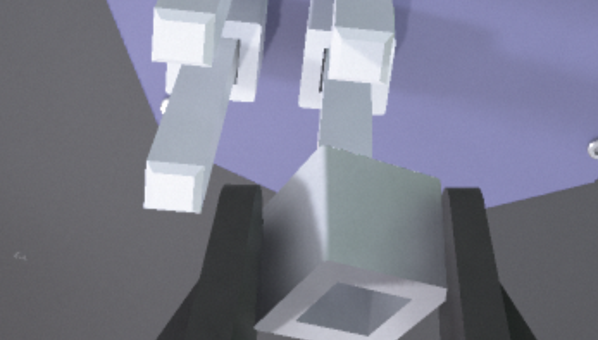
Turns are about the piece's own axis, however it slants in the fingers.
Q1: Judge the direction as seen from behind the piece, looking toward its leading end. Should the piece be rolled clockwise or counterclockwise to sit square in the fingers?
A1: counterclockwise

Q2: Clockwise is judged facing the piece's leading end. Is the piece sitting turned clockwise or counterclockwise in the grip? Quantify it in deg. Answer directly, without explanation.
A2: 30 degrees counterclockwise

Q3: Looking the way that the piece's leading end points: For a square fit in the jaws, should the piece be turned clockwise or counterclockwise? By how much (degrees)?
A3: 30 degrees counterclockwise

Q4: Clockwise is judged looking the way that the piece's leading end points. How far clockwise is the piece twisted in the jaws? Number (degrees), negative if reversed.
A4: 30
